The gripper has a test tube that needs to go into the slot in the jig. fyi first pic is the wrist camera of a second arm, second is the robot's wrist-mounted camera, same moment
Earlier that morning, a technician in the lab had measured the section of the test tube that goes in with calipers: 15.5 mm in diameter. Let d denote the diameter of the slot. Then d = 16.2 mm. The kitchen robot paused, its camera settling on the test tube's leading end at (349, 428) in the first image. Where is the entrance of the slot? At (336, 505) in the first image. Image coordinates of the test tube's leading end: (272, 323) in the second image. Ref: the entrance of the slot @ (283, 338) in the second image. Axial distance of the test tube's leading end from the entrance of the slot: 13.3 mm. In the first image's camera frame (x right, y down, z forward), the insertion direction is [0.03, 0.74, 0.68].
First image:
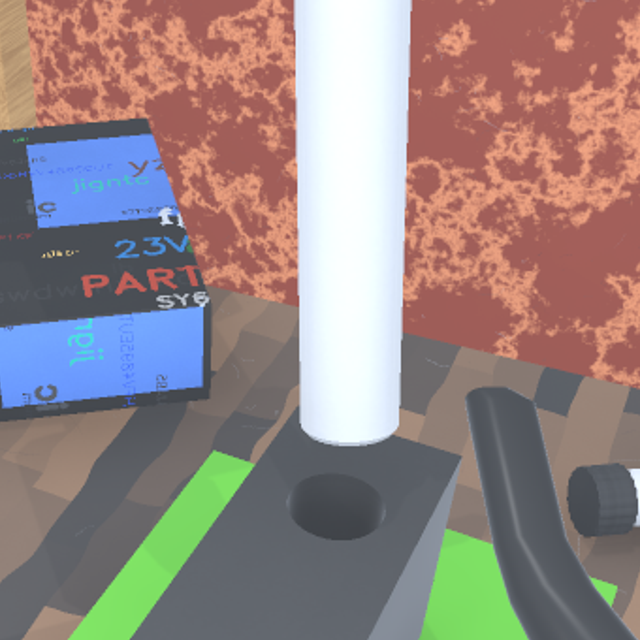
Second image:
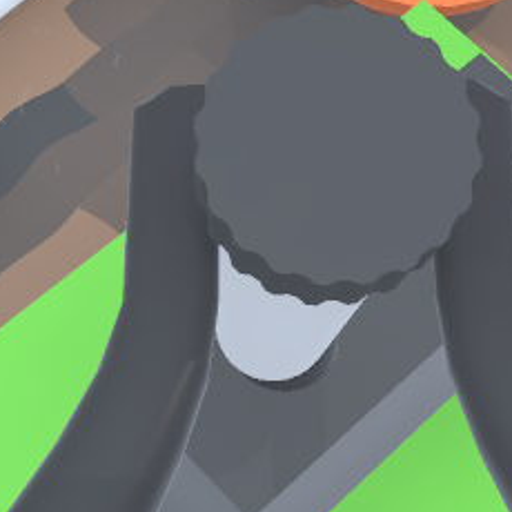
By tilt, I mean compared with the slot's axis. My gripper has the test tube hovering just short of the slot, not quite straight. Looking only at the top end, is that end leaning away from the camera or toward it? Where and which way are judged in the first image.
Away from the camera.

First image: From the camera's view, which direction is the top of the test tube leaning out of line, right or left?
Left

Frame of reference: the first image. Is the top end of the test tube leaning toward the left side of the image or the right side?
Left side

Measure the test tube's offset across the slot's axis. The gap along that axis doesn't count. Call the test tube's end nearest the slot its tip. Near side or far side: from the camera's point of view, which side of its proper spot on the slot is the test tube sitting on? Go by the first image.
Far side
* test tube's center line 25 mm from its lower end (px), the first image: (350, 276)
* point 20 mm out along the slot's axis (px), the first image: (348, 412)
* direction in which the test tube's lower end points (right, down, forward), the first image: [0.08, 0.90, 0.43]
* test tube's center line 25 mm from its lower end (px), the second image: (281, 299)
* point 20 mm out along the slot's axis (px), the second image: (296, 279)
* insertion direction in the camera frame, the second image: [-0.11, 0.47, 0.88]
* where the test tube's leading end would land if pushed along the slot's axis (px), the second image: (265, 360)
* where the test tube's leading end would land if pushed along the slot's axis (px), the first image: (341, 488)
